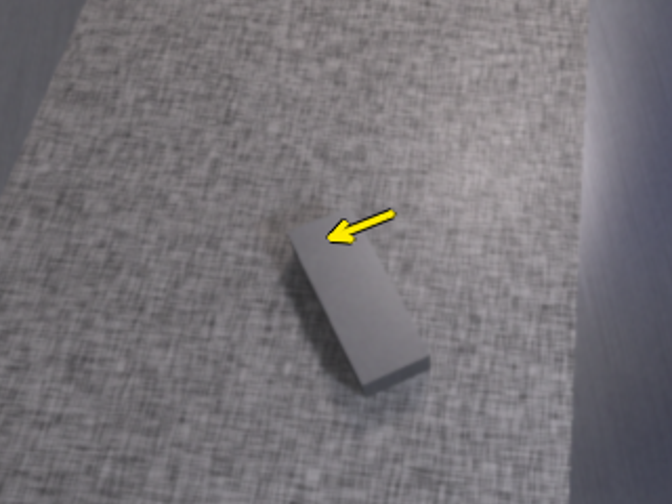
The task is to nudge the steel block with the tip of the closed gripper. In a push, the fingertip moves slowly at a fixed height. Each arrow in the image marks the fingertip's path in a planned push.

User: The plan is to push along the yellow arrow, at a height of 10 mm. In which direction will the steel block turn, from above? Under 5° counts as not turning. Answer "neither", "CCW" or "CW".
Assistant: CCW
